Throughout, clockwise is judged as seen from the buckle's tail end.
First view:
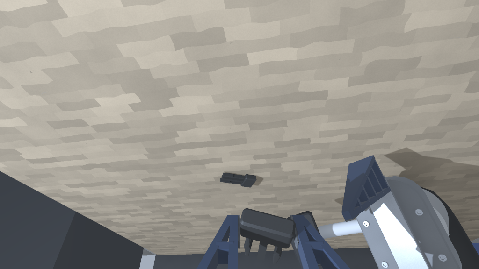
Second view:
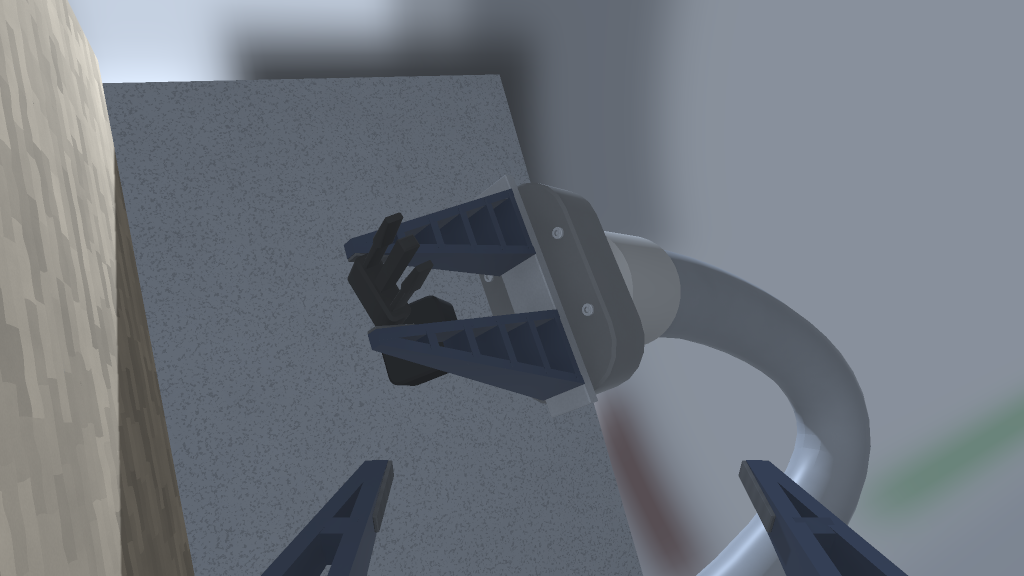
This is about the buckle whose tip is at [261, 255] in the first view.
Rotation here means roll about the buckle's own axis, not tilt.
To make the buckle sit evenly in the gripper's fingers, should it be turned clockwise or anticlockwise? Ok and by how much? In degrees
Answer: 16 degrees anticlockwise
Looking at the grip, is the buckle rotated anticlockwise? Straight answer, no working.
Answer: No
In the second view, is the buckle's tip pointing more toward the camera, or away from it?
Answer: Toward
